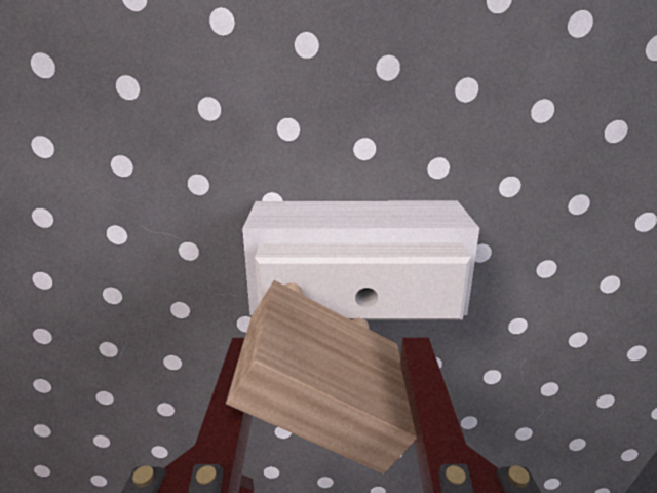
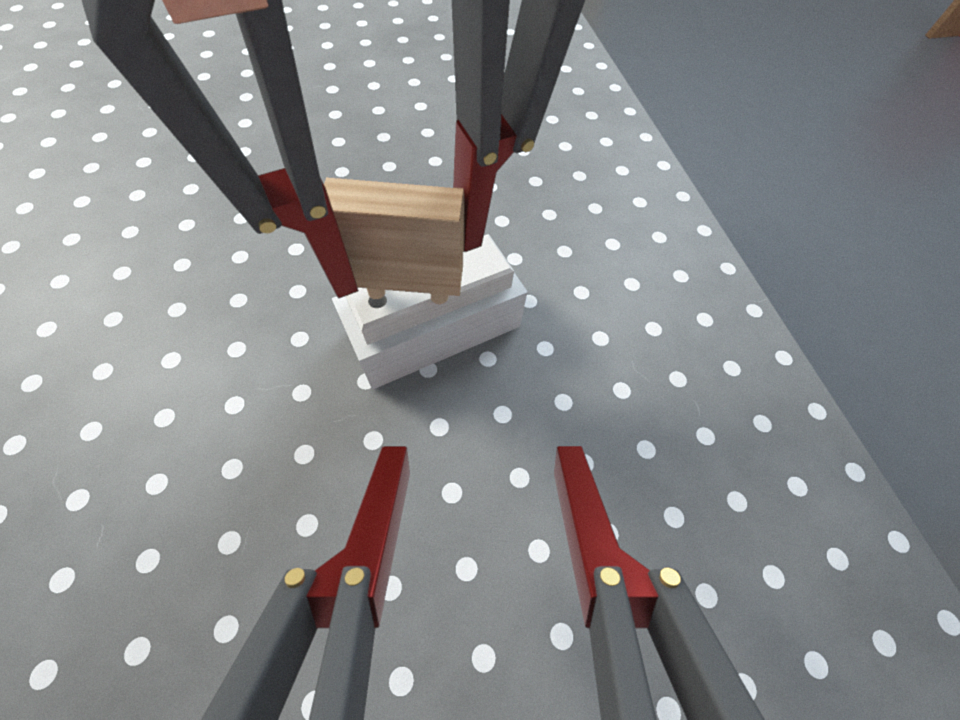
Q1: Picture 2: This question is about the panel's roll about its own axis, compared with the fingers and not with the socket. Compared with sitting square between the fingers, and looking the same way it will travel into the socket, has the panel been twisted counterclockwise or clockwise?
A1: clockwise
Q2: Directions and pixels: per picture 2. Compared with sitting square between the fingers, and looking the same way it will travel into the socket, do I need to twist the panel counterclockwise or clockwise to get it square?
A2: counterclockwise
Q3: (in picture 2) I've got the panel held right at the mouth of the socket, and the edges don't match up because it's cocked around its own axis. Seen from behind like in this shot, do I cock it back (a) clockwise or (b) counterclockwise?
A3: b
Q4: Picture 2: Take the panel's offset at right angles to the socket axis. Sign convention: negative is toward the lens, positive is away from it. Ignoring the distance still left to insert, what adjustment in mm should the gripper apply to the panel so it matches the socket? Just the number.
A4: 4.6
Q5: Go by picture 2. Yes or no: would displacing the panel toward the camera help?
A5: No
